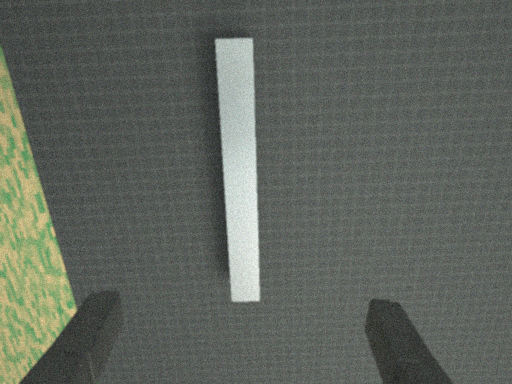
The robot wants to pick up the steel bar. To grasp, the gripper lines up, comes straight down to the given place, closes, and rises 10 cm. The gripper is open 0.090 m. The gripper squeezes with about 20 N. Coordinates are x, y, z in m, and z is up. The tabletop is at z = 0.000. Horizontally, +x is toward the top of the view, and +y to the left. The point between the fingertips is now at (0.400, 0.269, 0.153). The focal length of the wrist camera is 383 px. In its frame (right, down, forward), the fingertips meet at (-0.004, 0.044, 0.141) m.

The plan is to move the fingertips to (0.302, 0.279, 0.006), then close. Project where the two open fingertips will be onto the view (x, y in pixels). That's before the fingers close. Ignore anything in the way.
(183, 281) and (293, 285)

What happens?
It swings in the fingers, since they grip too far from its center of mass.
